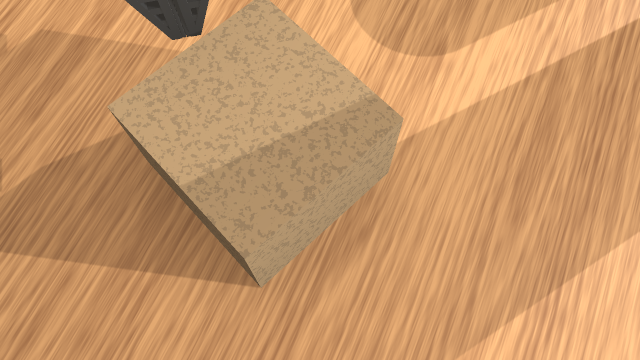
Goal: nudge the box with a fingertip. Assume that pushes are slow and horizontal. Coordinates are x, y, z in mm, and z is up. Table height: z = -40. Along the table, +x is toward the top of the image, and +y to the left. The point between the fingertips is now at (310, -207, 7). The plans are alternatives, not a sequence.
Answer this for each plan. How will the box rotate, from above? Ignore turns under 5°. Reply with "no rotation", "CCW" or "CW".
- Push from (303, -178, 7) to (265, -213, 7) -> CCW
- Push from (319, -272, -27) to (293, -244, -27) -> CCW
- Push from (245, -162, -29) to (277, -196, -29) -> CW
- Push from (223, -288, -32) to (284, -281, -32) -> CCW
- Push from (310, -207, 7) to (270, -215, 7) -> CCW
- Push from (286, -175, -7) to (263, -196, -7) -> CCW
